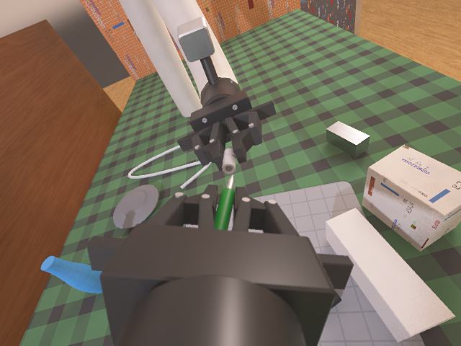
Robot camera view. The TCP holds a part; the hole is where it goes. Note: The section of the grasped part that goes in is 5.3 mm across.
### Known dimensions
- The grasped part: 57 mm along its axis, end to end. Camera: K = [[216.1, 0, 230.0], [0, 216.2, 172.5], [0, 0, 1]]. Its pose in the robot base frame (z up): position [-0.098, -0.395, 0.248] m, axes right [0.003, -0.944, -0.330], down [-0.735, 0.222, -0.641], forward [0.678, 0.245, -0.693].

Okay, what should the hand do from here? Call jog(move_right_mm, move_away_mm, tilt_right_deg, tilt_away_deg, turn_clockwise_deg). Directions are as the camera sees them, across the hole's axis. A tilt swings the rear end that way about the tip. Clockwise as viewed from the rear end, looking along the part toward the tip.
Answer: jog(-3.5, 3.1, 7, -4, 0)
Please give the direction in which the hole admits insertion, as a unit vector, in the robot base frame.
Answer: [0.99, 0.00, -0.12]
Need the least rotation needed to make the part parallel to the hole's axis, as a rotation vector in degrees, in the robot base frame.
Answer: [1, 1, 8]
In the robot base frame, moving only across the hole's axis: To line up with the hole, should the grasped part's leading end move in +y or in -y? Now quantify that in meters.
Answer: 0.0044 m +y
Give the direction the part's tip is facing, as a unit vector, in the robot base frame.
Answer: [0.98, -0.14, -0.11]
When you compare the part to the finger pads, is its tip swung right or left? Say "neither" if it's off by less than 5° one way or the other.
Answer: right
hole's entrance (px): (228, 169)
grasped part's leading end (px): (232, 174)
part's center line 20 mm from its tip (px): (228, 194)
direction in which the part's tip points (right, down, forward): [0.17, -0.69, 0.71]
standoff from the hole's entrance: 0.0098 m
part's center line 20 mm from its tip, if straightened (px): (231, 193)
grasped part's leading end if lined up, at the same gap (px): (228, 177)
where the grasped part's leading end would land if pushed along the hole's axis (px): (233, 166)
